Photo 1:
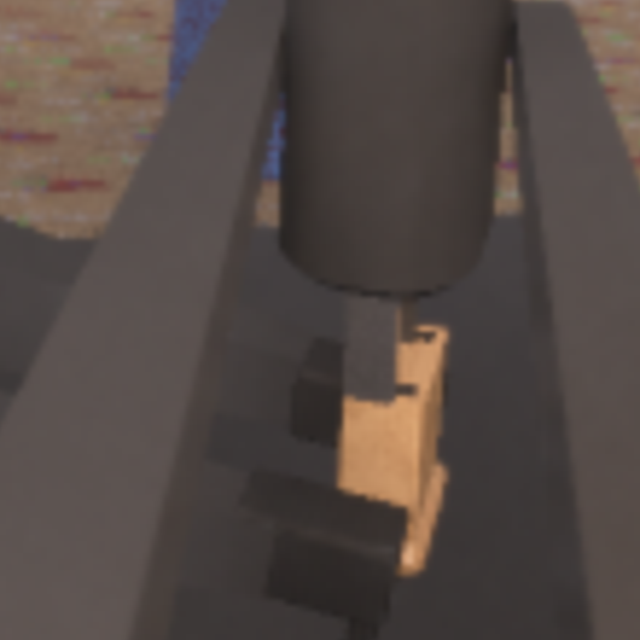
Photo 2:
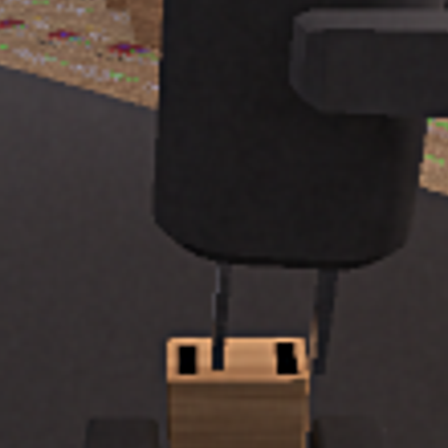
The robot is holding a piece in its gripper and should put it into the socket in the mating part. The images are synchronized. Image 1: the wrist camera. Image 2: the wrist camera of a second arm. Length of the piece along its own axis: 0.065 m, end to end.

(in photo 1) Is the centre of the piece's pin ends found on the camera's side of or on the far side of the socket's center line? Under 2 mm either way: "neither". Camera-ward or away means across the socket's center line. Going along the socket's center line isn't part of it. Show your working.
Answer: Photo 1: leading end at x=380, y=369, socket at x=397, y=359
Photo 2: leading end at x=266, y=360, socket at x=236, y=358
Let g be the gap along the axis, d the offset away from photo 1's camera, and s the offset to the right in photo 1
s ≈ -2.0 mm
In photo 1 it looks -1.3 mm out along the axis: 0.85 g + 0.53 d = -1.3
In photo 2 it looks 3.8 mm across the axis (right is positive): -0.98 d - 0.18 s = 3.8
Solving: g = 0.7 mm, d = -3.5 mm
Final answer: camera's side
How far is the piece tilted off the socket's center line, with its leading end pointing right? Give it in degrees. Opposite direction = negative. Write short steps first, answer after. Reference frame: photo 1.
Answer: Leading end at x=380, y=369
30 mm back along its center line: x=393, y=152
If it were straight, that would be at x=397, y=145
The difference has a component of 3.2 px left
At about 8.47 px/mm, that's 3.2 / 8.47 = 0.4 mm
Its tail end leans asin(0.4 / 30) = 1° that way, so its leading end points right
Final answer: 1
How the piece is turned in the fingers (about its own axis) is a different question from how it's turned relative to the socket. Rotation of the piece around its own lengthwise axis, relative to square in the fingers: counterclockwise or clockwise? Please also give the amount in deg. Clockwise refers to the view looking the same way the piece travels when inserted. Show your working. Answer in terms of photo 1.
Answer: Across its leading end, its midline runs from x=355, y=364 to x=405, y=373
Square in the fingers, that would run from x=354, y=367 to x=405, y=370
So it's rolled about 10° clockwise
Final answer: 10 degrees clockwise
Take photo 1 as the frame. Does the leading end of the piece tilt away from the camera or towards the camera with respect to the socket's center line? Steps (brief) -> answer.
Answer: If it were straight, the piece would be seen about 58° from end-on
It's seen about 54° from end-on
Its tail end leans 58 - 54 = 4° towards the camera, so its leading end points away from the camera
Final answer: away
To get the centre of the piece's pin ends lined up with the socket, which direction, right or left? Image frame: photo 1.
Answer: right
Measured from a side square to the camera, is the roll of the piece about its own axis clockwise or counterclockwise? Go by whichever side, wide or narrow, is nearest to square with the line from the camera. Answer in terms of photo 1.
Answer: clockwise
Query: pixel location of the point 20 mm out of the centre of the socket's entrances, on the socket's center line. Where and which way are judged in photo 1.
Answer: x=408, y=214
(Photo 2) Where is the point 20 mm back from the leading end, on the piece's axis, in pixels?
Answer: x=281, y=219
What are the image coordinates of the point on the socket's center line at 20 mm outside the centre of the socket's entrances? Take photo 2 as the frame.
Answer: x=238, y=218
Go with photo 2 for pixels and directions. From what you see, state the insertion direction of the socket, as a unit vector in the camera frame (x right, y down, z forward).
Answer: [0.00, 0.91, 0.41]
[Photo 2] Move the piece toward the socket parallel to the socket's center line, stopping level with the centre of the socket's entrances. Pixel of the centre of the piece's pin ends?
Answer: x=266, y=364
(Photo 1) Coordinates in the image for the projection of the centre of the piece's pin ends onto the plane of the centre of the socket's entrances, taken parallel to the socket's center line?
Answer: x=380, y=373
